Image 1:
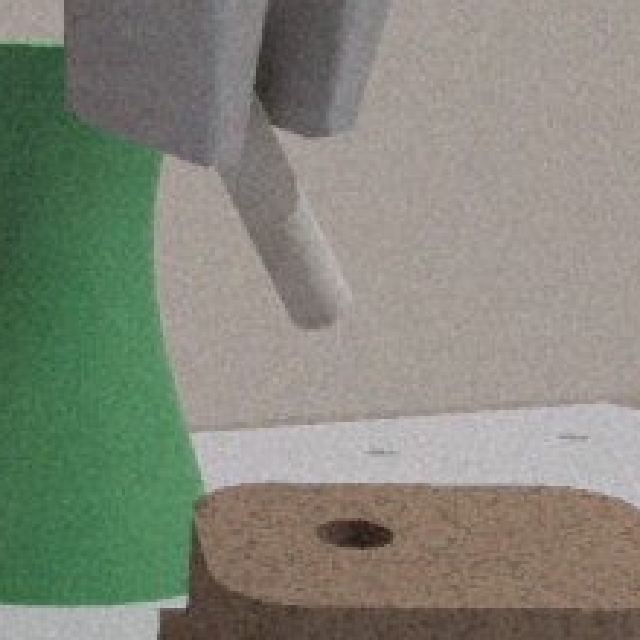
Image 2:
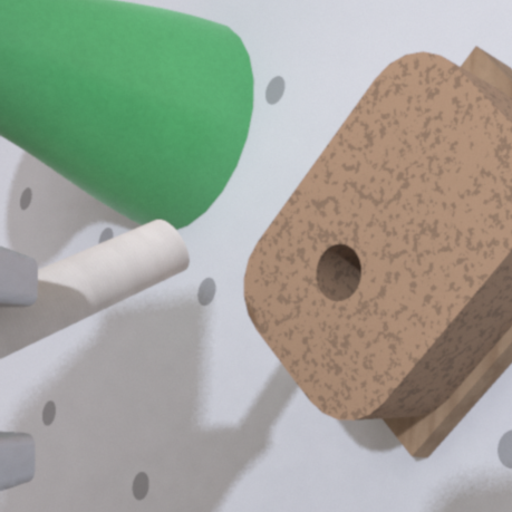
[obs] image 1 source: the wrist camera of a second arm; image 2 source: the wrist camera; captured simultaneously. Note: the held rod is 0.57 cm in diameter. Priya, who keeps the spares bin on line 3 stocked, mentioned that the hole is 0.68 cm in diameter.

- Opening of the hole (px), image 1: [355, 533]
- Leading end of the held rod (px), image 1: [321, 308]
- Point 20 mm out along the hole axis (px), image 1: [372, 314]
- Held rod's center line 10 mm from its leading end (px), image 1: [278, 218]
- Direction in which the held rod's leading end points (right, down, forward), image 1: [0.43, 0.72, 0.54]
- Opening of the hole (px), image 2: [338, 272]
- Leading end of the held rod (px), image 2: [169, 245]
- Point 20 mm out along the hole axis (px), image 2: [203, 250]
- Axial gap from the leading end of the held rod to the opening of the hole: 19.0 mm
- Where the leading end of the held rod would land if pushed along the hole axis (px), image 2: [300, 267]
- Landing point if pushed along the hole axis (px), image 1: [306, 512]
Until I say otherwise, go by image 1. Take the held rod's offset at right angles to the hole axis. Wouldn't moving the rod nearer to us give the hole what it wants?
Yes
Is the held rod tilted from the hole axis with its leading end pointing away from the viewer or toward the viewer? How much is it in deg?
19° away
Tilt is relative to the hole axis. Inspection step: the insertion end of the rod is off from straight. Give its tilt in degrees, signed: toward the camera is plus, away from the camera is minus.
-19°
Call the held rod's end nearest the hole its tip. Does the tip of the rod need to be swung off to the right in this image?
No.
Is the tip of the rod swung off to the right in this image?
Yes.
